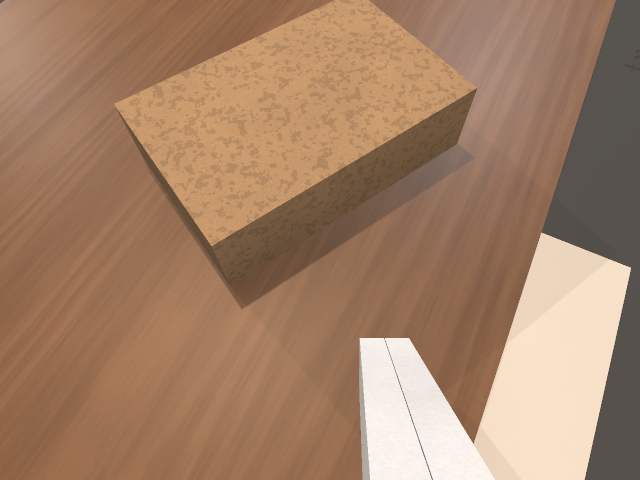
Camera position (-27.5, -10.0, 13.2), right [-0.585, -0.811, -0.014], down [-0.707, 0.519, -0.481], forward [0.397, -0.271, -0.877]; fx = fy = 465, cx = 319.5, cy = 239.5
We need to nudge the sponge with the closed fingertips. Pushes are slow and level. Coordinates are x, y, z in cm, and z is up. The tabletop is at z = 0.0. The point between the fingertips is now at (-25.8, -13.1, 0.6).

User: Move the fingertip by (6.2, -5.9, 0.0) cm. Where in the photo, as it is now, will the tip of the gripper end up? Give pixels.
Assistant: (400, 121)

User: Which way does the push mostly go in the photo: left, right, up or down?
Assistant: up

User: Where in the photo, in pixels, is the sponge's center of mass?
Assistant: (298, 125)

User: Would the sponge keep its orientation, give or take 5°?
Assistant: No
